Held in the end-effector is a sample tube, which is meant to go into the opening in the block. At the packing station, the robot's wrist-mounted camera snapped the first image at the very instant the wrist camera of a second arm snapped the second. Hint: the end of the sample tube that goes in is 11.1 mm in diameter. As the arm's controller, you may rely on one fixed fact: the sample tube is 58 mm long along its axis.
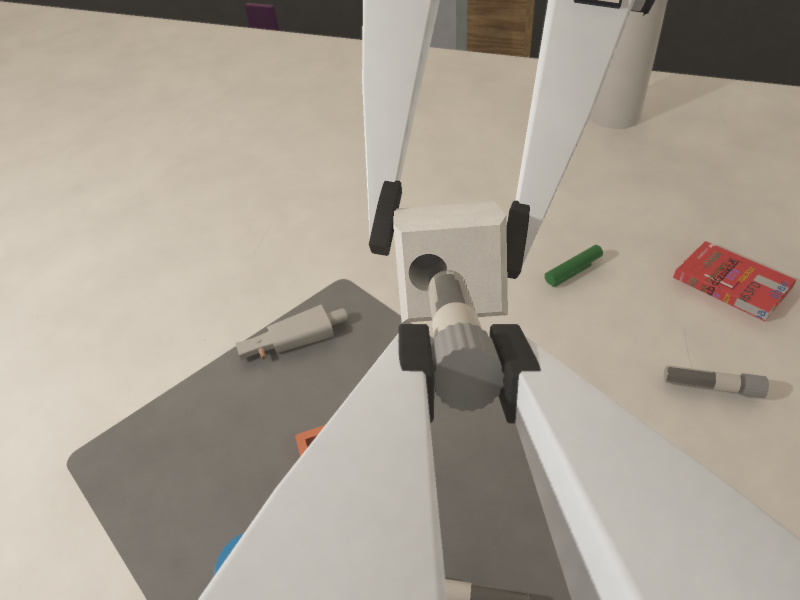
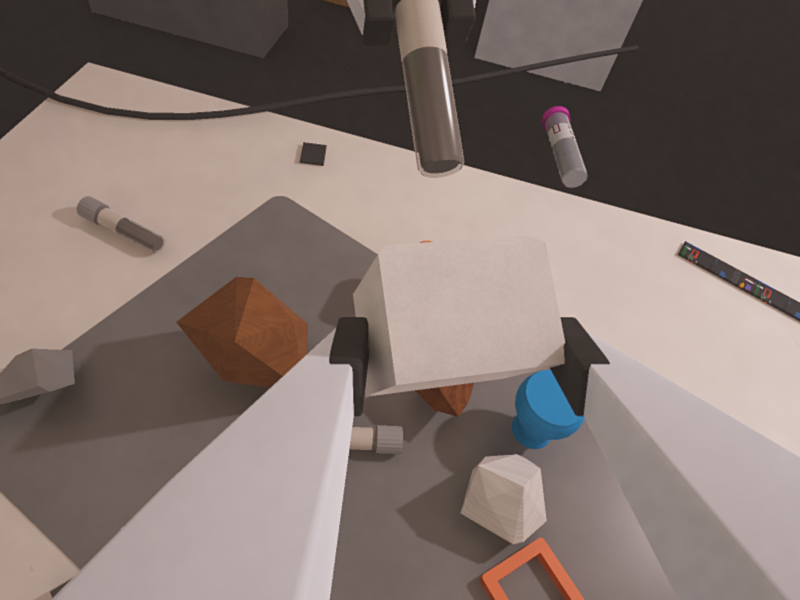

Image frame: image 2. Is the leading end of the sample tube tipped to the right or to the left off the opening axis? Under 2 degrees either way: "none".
none
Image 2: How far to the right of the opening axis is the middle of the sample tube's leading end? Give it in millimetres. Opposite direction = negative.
-4
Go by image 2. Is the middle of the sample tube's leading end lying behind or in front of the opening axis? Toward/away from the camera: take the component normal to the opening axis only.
In front
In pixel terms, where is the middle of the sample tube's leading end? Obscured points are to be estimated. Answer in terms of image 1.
(447, 287)
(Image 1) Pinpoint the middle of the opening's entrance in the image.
(428, 272)
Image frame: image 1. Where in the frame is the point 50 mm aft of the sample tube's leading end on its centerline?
(464, 362)
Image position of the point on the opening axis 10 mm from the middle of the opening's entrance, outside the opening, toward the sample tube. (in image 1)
(429, 282)
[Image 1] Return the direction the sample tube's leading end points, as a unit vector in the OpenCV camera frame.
[0.01, -0.33, 0.94]
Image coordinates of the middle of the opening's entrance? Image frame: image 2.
(472, 257)
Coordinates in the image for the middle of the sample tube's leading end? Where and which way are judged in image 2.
(441, 169)
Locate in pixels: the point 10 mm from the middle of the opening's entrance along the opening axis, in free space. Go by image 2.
(465, 216)
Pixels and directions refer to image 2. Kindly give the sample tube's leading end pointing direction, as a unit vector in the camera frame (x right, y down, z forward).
[0.13, 0.97, -0.19]
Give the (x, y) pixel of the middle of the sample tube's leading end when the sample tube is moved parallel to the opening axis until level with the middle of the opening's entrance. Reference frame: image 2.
(455, 256)
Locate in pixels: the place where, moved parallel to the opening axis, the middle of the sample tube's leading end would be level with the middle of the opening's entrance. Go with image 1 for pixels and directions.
(442, 266)
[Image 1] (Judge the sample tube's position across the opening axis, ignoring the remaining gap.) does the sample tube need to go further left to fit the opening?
yes
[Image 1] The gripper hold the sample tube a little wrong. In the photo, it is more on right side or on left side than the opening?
Right side
